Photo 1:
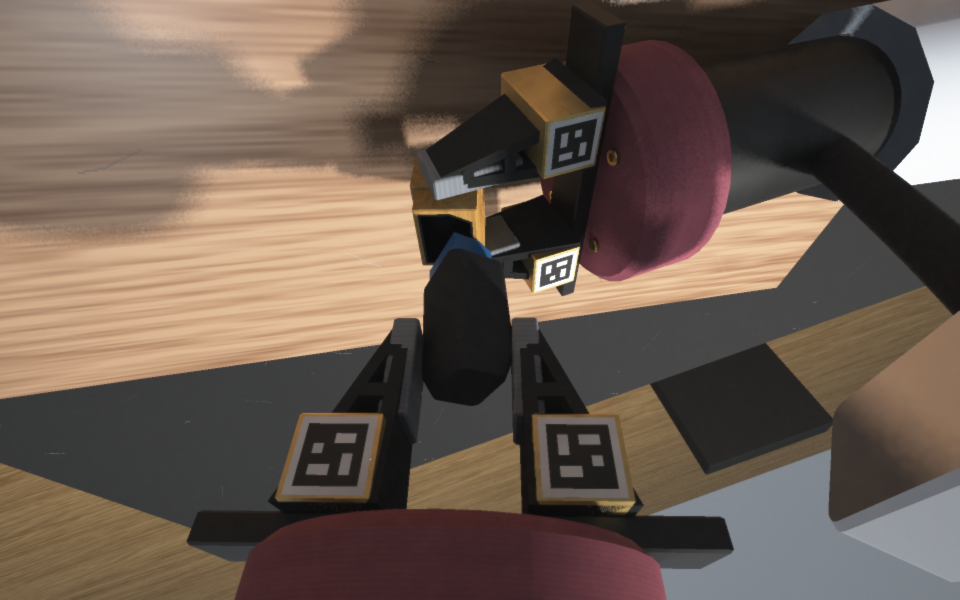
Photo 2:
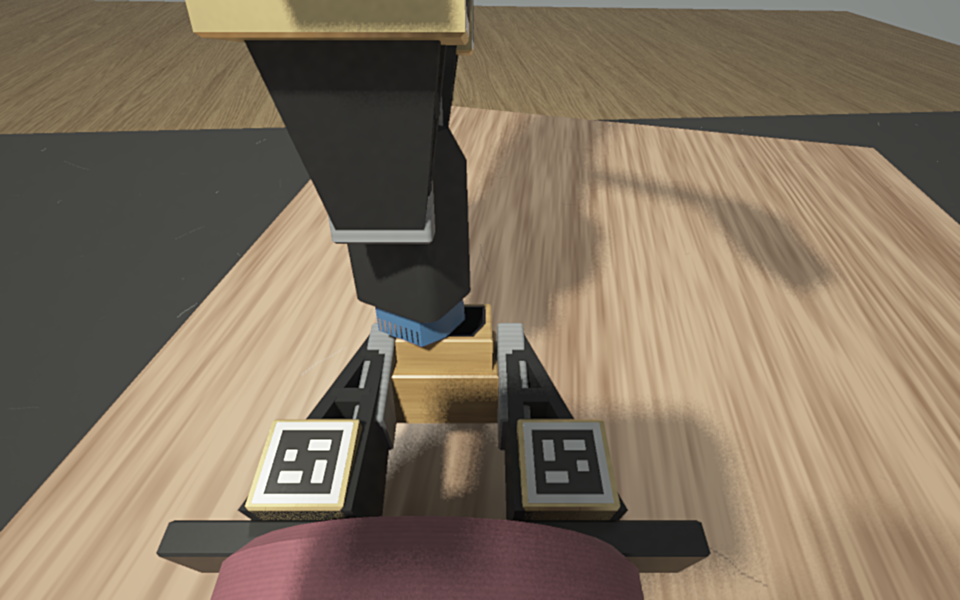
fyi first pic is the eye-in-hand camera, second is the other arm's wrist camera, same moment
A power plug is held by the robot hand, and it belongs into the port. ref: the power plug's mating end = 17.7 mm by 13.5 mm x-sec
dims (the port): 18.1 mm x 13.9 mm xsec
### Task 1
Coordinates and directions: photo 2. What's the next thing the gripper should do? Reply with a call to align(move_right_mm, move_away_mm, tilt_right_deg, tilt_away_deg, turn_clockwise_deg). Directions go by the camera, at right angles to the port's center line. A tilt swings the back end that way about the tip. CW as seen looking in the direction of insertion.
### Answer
align(6.9, 2.9, 1, 5, -30)
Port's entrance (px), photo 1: (447, 240)
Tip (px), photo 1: (461, 258)
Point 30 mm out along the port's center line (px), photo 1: (439, 321)
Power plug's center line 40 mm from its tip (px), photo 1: (467, 373)
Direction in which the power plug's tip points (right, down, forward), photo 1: [-0.06, -0.78, 0.63]
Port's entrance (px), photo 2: (446, 320)
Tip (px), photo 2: (417, 324)
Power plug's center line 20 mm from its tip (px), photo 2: (409, 247)
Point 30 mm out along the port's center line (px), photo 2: (441, 199)
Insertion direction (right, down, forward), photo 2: [0.00, 0.89, 0.46]
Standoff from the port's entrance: 1 mm
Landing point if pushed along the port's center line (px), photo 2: (418, 328)
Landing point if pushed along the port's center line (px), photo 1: (461, 255)
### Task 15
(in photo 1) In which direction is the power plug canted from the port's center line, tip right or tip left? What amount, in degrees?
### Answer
Left, 5°
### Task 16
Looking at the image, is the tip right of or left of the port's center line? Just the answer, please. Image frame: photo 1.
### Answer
Right
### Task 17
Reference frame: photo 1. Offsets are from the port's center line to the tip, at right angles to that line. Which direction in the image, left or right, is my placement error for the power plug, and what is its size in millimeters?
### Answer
Right, 5 mm
